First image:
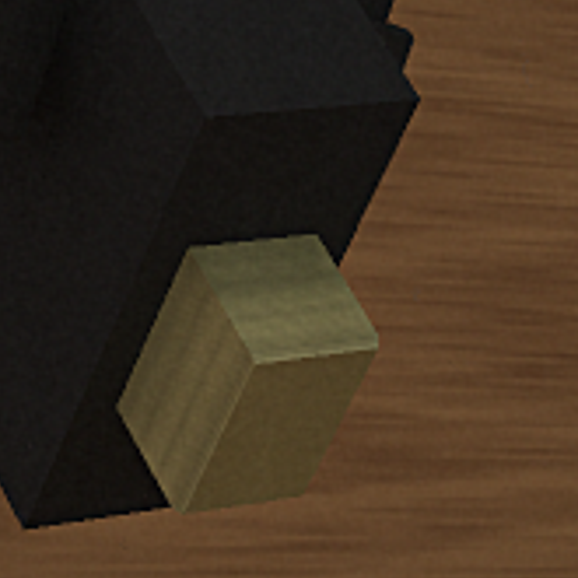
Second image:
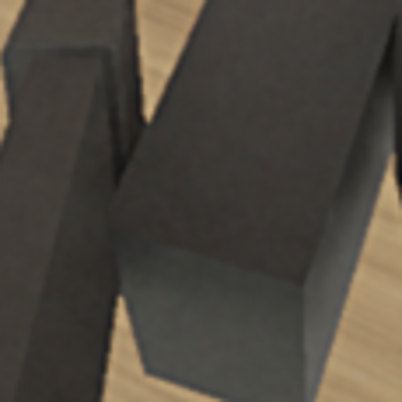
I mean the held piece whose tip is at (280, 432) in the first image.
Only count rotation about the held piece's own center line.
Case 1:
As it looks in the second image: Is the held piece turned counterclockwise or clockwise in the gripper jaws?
Clockwise
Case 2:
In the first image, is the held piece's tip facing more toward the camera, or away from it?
Toward
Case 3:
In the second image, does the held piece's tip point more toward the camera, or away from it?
Away
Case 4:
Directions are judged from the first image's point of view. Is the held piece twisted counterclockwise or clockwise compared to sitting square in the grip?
Counterclockwise
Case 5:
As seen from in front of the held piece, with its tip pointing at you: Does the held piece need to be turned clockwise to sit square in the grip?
Yes
